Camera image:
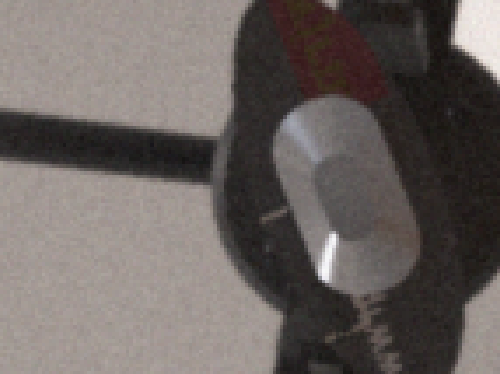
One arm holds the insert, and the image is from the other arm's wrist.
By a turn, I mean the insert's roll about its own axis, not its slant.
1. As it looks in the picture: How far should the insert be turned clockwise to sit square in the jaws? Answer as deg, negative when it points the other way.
+31
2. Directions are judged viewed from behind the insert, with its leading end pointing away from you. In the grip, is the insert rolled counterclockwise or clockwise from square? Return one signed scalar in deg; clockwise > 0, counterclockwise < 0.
+31
